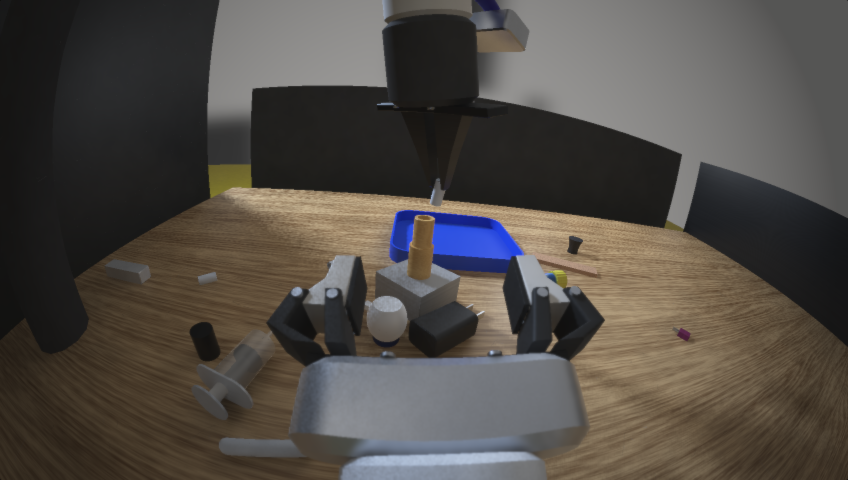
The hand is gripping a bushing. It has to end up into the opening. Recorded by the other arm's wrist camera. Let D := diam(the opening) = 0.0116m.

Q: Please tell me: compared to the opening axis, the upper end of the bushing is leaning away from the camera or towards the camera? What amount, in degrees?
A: 7° towards

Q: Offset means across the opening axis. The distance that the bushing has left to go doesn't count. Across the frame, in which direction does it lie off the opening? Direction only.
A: right

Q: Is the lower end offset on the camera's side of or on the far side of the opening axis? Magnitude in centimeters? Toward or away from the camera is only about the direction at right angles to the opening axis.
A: Can't tell exactly from this view: probably between 0.6 cm to the camera's side and 0.6 cm to the far side. A closer look or another angle would help.

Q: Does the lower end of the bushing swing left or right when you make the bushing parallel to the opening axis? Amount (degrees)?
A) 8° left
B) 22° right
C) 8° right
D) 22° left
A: C

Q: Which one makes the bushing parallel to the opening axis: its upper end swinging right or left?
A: left
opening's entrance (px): (424, 217)
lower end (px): (435, 203)
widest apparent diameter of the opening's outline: 14 px
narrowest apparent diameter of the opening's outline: 4 px
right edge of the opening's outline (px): (431, 218)
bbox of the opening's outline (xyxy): [417, 215, 431, 220]
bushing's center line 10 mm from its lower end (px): (438, 192)
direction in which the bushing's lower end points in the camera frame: [-0.24, 0.84, 0.48]
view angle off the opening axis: 72°
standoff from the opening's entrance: 1.3 cm
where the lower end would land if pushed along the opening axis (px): (433, 219)
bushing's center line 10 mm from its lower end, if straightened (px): (436, 191)
